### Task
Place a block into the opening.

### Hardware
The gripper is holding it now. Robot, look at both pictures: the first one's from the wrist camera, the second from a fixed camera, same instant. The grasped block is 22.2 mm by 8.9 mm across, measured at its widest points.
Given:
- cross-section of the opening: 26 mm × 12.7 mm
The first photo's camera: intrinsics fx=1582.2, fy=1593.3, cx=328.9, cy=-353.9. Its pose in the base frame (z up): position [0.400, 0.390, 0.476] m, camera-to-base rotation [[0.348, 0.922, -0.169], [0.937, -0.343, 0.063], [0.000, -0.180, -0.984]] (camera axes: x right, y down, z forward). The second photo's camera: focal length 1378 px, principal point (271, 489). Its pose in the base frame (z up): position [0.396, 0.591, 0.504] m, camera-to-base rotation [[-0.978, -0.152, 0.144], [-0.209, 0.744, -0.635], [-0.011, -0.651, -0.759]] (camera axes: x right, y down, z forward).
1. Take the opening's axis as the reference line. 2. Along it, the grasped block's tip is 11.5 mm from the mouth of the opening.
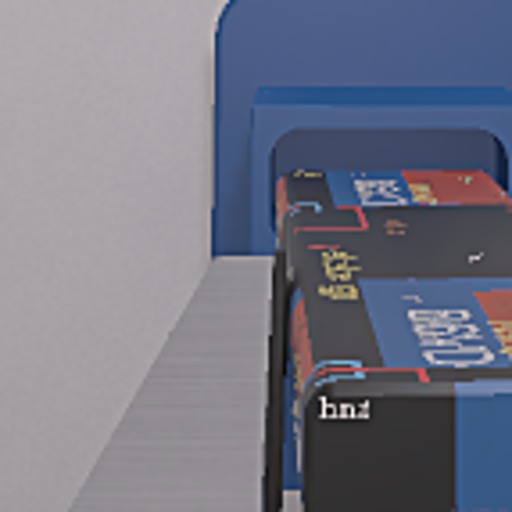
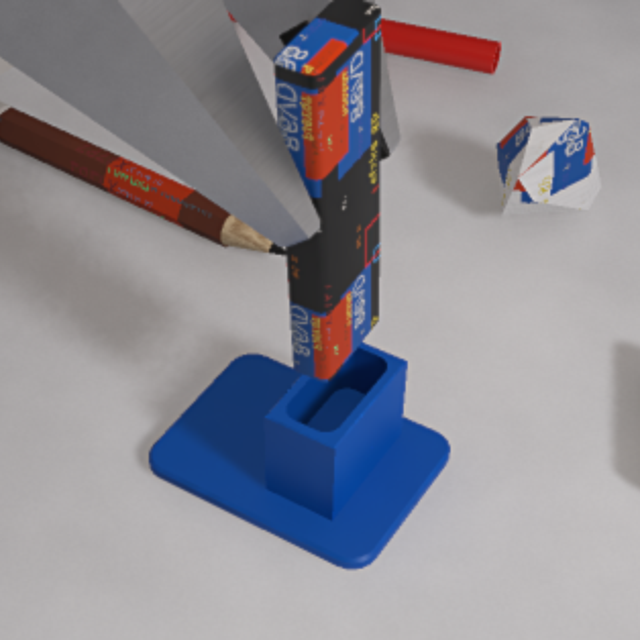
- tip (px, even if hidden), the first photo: (385, 215)
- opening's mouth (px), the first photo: (389, 188)
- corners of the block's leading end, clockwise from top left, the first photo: (281, 176), (488, 174), (489, 255), (280, 258)
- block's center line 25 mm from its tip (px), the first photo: (411, 272)
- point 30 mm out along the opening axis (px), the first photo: (401, 240)
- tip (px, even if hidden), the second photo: (336, 343)
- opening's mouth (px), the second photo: (337, 387)
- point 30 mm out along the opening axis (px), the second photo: (341, 278)
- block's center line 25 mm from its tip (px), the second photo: (334, 252)
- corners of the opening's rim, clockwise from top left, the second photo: (343, 340), (393, 362), (331, 437), (279, 413)
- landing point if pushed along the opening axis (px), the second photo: (335, 383)
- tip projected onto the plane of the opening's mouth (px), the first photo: (381, 197)

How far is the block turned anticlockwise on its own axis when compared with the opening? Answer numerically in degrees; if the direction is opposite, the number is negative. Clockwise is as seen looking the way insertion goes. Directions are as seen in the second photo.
0

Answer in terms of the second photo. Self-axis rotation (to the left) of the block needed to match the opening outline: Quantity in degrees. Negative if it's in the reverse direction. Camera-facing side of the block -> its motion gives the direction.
0

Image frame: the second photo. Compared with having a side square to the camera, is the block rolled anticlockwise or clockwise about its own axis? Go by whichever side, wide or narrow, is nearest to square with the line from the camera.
clockwise

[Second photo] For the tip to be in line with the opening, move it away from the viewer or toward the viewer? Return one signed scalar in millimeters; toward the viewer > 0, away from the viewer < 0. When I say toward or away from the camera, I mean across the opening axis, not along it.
+1.2

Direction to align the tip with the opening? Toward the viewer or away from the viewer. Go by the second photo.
toward

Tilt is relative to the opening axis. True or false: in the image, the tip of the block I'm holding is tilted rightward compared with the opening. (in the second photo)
True

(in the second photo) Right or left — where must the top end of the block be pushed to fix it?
It must be pushed to the right.

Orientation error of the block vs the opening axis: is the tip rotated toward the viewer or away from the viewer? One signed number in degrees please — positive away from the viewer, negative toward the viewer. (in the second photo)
+2

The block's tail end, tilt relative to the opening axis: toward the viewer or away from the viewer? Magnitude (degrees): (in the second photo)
2 degrees toward

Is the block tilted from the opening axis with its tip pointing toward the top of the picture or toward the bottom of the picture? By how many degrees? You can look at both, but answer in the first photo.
1 degree up
